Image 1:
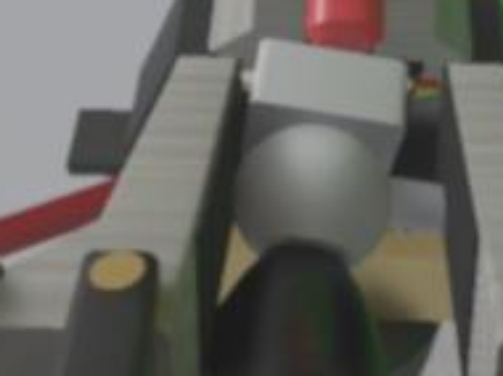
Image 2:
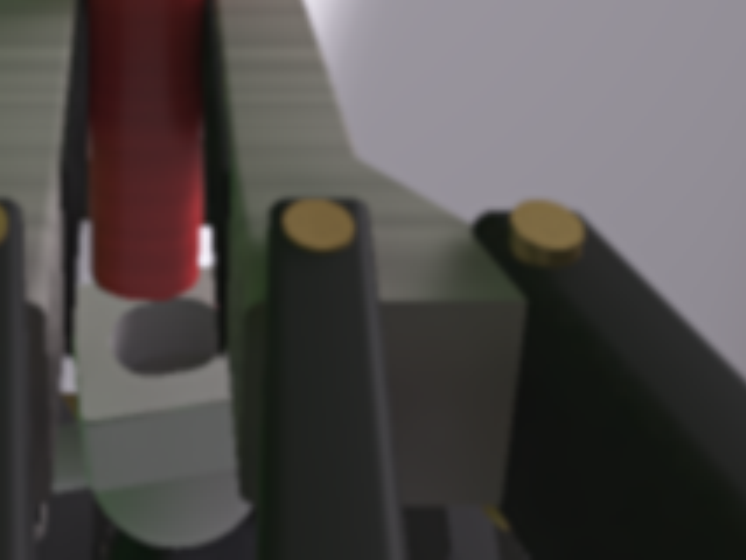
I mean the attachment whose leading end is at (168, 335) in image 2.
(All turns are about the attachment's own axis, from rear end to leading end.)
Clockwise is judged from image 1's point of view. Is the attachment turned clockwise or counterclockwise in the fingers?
clockwise
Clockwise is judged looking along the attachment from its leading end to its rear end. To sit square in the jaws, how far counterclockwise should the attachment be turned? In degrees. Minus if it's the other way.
-8.2
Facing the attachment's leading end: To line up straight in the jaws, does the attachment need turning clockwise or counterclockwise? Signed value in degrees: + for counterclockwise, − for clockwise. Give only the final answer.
-8.2
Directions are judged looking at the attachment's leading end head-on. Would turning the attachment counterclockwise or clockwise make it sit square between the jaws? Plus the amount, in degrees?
clockwise, 8.2°
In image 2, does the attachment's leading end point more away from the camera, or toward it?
toward
